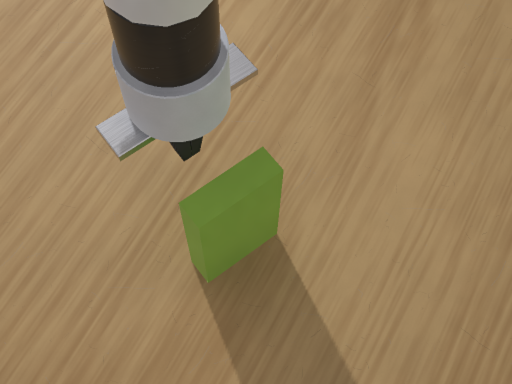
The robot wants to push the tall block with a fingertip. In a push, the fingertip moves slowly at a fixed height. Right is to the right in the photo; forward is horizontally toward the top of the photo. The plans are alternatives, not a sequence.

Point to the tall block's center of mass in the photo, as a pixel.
(233, 219)

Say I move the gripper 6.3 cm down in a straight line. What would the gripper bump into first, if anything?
Nothing

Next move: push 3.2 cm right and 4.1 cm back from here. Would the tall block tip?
Yes

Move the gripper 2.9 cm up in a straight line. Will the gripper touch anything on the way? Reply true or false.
false

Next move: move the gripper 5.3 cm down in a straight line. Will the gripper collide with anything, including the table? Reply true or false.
false
